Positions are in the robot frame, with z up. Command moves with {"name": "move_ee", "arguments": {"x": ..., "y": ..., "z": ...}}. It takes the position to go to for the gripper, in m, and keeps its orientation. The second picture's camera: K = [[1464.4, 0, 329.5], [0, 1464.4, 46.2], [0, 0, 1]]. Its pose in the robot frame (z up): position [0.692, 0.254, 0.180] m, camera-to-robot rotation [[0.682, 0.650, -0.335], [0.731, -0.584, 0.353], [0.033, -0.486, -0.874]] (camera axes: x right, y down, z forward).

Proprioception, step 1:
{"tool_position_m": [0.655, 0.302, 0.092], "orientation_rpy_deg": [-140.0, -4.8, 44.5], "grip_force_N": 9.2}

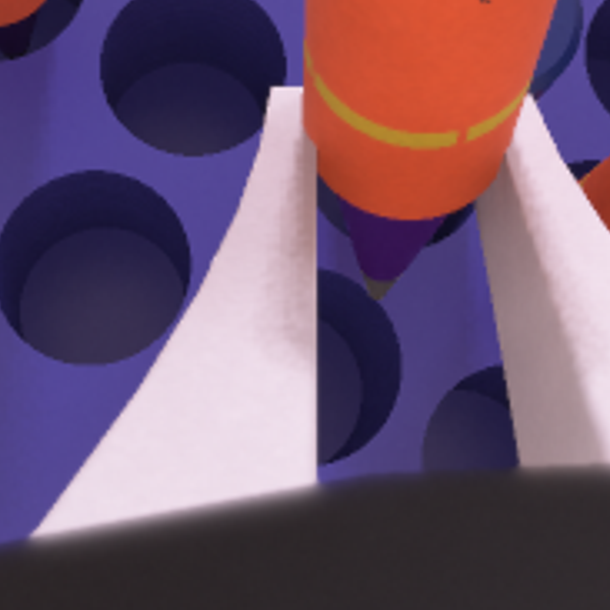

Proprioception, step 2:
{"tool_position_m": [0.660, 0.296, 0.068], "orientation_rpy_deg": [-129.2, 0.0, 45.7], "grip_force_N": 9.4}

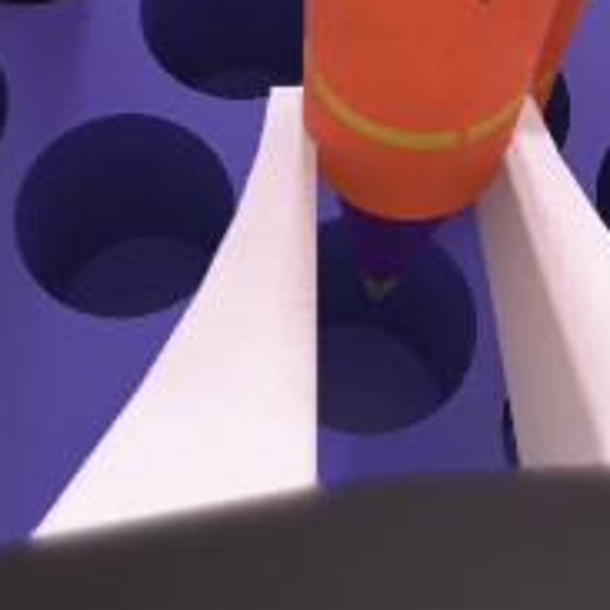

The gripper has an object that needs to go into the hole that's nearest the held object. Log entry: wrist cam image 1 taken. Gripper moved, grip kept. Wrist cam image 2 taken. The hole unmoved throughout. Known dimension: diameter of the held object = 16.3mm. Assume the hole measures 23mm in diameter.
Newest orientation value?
[-129.2, 0.0, 45.7]
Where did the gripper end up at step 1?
[0.655, 0.302, 0.092]
